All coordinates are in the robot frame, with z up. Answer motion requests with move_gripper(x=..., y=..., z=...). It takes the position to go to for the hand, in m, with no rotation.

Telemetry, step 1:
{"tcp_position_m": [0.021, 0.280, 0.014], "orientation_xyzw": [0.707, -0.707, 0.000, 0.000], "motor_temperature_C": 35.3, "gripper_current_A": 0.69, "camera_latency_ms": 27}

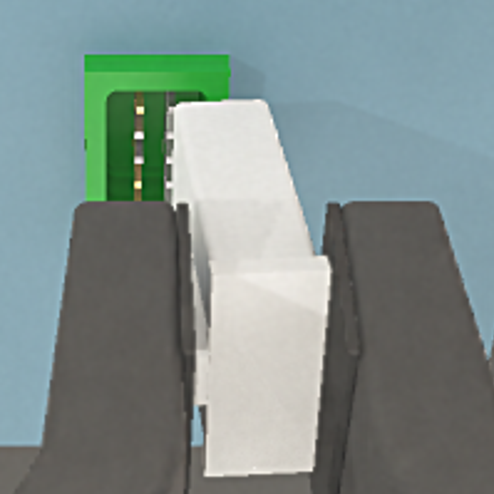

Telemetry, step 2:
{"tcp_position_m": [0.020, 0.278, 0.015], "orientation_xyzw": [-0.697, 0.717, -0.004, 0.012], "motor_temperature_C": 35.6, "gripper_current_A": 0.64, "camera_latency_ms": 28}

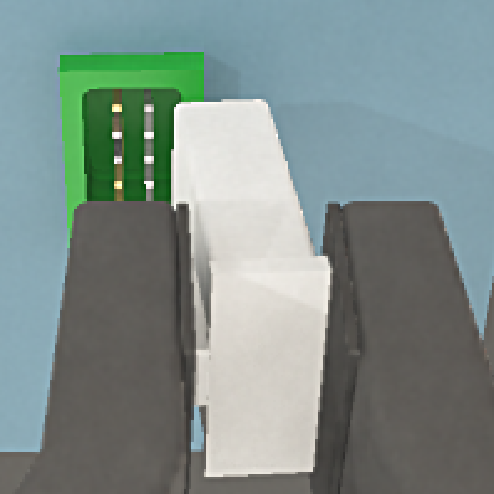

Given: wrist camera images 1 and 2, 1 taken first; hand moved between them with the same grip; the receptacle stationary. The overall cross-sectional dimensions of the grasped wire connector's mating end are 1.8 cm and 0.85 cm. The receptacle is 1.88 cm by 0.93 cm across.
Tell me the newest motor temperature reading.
35.6 C

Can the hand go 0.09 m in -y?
move_gripper(x=0.020, y=0.188, z=0.015)
